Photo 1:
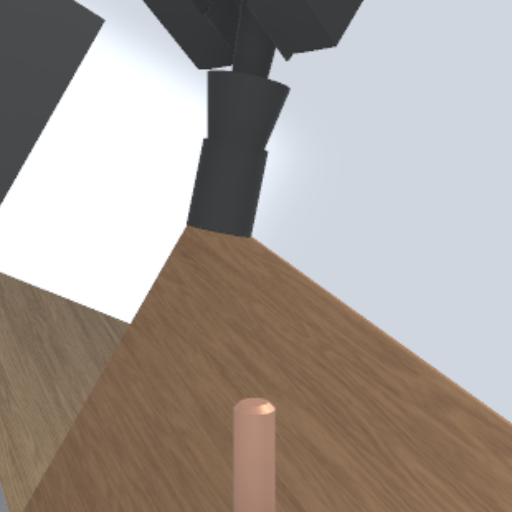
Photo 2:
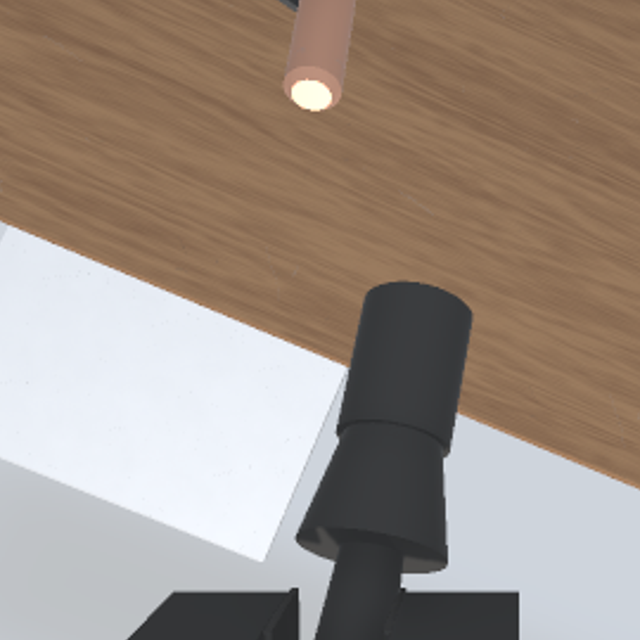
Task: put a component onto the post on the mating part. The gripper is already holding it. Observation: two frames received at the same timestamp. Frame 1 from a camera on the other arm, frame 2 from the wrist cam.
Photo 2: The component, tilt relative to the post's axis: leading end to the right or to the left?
Right
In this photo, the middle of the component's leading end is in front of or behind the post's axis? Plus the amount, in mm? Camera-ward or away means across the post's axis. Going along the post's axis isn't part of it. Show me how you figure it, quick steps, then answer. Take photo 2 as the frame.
Photo 2: leading end at (419, 307), post at (311, 95)
Photo 1: leading end at (218, 231), post at (254, 401)
Let g be the gap along the axis, d the offset away from photo 2's camera, and s the offset to the right in photo 2
s ≈ 16.5 mm
In photo 2 it looks 21.5 mm out along the axis: 0.69 g + 0.72 d - 0.05 s = 21.5
In photo 1 it looks 32.9 mm out along the axis: 0.96 g + 0.16 d + 0.24 s = 32.9
Solving: g = 29.7 mm, d = 2.5 mm
Final answer: Behind, 2.5 mm
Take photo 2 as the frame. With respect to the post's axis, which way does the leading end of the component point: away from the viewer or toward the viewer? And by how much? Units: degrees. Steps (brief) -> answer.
Leading end at (419, 307)
30 mm back along its center line: (372, 547)
If it were straight, that would be at (398, 533)
The difference has a component of 22.2 px away from the viewer
At about 4.03 px/mm, that's 22.2 / 4.03 = 5.5 mm
Its back end leans asin(5.5 / 30) = 11° that way, so its leading end points toward the viewer
Final answer: Toward, 11°
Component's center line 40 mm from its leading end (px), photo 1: (257, 34)
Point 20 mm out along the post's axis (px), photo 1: (254, 291)
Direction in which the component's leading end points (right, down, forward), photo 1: [-0.20, 0.98, -0.01]
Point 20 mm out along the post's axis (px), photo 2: (291, 211)
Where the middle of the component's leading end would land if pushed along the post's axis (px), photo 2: (435, 129)
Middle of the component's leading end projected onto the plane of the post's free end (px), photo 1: (218, 379)
